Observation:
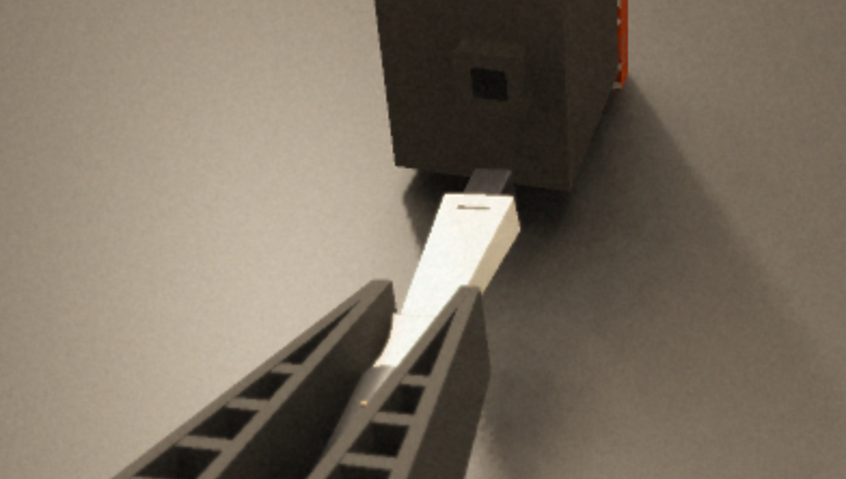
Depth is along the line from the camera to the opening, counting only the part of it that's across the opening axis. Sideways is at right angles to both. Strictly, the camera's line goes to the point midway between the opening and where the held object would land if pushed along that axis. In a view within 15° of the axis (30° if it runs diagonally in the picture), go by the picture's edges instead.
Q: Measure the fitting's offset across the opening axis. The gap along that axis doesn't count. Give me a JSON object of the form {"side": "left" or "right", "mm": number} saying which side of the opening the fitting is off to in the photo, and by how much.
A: {"side": "right", "mm": 8}

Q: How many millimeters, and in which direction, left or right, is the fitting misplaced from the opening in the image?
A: 8 mm, right

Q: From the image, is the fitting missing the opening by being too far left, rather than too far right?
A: No

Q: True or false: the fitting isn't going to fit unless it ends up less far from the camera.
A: False

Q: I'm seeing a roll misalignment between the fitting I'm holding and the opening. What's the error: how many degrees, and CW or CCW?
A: 7° CCW

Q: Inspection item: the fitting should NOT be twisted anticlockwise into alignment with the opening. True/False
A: True
